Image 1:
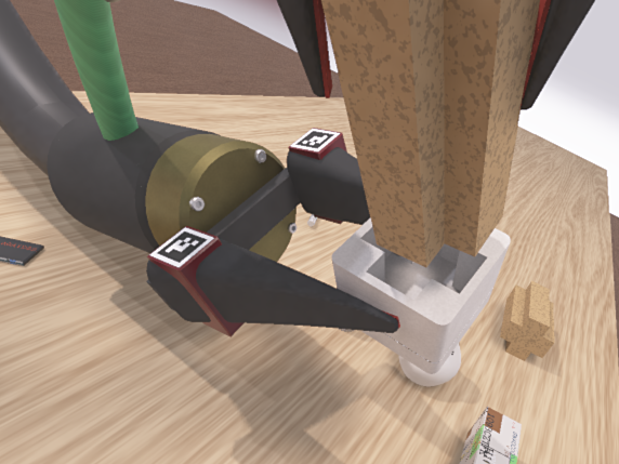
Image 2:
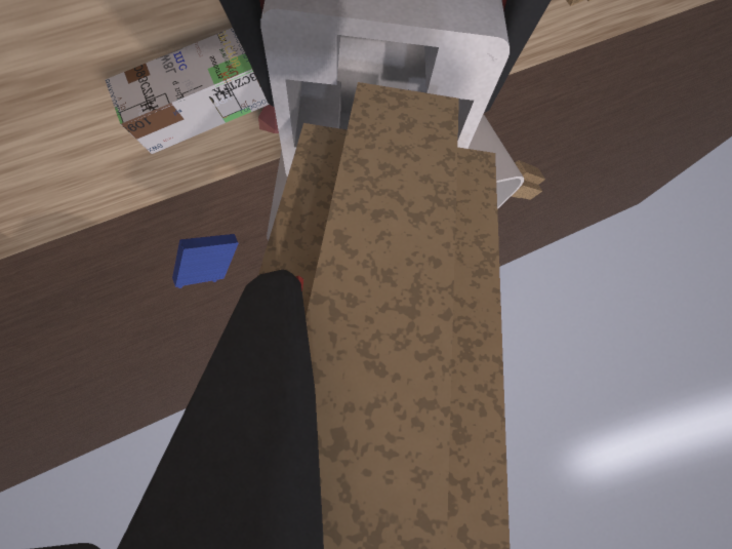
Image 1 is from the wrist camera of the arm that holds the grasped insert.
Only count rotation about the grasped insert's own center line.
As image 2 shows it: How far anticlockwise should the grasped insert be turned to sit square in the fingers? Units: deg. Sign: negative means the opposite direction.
30.8
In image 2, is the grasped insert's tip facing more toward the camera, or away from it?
away
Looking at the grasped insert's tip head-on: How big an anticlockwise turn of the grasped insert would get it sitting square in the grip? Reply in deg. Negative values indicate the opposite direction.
-30.8
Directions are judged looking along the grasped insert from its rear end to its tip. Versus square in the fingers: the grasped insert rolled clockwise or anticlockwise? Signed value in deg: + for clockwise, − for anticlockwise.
30.8
